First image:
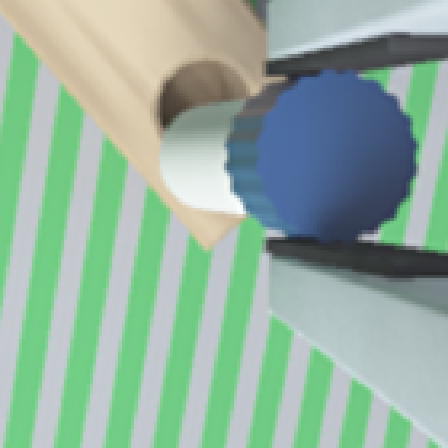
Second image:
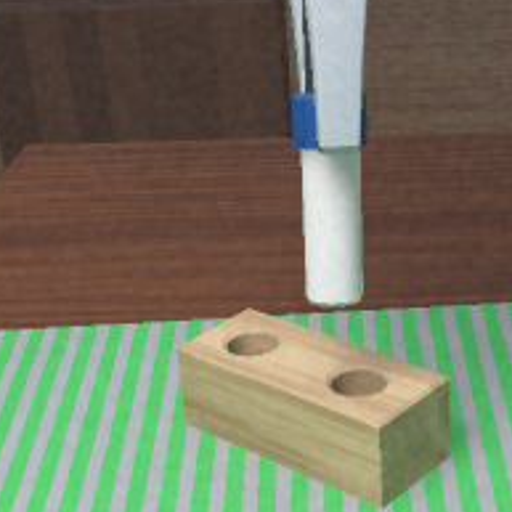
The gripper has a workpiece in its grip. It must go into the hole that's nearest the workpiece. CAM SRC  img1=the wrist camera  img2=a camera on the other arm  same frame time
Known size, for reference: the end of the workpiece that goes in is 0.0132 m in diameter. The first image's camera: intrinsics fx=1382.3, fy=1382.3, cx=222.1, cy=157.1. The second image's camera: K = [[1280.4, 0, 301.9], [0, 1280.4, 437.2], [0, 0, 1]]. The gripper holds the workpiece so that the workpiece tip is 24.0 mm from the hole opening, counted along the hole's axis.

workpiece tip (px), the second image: (335, 299)
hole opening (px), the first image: (206, 108)
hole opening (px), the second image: (358, 380)
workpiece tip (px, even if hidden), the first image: (207, 157)
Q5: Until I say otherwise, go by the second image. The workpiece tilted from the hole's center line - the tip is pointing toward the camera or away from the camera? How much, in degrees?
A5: 11° toward
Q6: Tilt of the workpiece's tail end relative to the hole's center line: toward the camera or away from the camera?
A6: away
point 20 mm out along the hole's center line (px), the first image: (239, 132)
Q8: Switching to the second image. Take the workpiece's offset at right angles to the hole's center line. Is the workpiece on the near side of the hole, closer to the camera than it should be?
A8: Yes
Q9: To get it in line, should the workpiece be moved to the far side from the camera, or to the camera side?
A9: To the far side from the camera, 3.2 mm.
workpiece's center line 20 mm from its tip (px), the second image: (332, 214)
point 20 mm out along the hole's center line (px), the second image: (355, 307)
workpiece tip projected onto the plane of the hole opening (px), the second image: (339, 387)
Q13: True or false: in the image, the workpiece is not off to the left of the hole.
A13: False
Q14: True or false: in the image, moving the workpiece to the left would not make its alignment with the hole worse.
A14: False
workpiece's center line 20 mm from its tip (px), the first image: (254, 157)
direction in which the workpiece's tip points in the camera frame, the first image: [-0.28, 0.00, 0.96]
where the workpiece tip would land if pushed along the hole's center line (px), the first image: (171, 125)
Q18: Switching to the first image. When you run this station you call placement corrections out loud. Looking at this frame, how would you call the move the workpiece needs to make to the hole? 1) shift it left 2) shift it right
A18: 2
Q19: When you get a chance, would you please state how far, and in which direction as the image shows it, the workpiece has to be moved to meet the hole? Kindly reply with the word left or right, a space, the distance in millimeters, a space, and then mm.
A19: right 5.1 mm
